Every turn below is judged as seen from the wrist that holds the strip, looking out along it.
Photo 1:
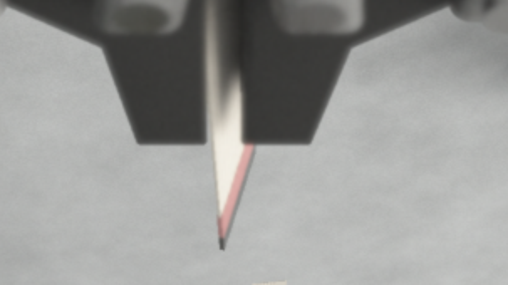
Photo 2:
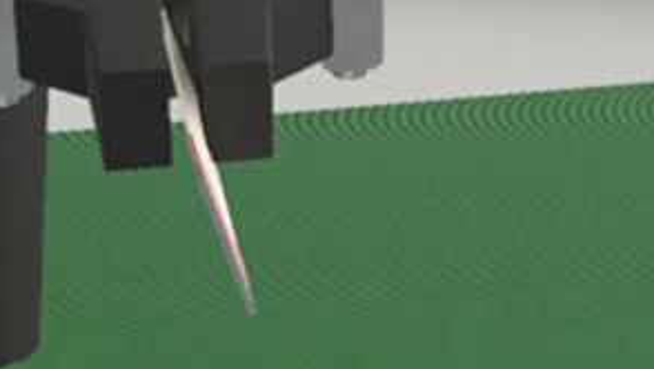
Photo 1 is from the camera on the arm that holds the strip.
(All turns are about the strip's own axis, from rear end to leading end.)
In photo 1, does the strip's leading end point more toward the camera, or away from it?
away
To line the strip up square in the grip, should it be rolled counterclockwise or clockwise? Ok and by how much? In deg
17° counterclockwise
